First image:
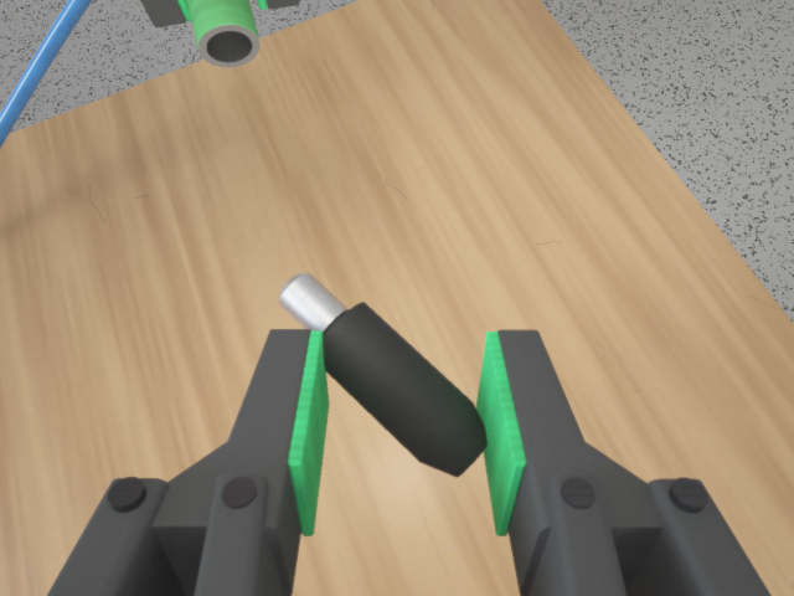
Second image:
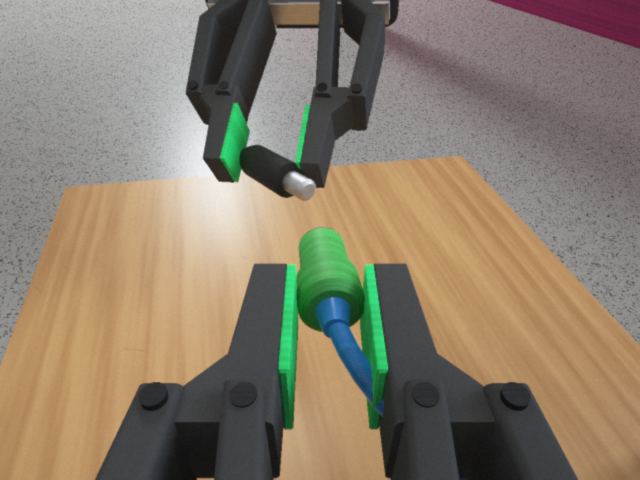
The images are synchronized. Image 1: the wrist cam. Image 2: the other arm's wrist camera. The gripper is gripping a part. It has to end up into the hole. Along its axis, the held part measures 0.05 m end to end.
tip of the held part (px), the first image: (290, 285)
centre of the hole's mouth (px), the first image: (229, 47)
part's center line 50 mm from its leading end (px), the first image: (472, 455)
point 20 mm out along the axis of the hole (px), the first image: (248, 127)
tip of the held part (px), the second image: (308, 191)
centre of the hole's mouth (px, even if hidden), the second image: (321, 247)
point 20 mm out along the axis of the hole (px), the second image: (315, 216)
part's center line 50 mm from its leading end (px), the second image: (248, 157)
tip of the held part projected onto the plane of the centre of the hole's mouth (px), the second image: (320, 264)
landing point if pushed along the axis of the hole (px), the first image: (238, 64)
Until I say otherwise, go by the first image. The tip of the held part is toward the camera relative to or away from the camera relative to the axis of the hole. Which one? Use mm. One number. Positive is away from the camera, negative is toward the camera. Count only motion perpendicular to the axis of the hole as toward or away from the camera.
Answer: +5.8
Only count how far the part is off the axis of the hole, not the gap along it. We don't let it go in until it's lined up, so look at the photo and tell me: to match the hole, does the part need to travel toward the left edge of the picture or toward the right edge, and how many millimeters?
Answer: Toward the left edge, 0.9 mm
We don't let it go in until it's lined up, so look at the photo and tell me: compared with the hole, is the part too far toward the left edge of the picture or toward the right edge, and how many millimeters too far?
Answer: Toward the right edge, 0.9 mm
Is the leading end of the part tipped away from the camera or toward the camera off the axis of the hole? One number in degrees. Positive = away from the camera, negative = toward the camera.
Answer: +5
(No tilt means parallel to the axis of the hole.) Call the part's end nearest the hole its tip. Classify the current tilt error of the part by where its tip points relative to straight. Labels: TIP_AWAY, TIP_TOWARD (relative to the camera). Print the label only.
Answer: TIP_AWAY
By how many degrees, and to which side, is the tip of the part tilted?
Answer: 31° to the left
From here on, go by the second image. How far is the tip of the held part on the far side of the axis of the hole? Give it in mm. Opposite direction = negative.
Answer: +5.8
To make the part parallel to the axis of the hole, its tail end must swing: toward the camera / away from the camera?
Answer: away
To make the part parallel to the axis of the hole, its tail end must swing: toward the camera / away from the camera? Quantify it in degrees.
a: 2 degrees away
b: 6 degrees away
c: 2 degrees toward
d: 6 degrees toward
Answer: b
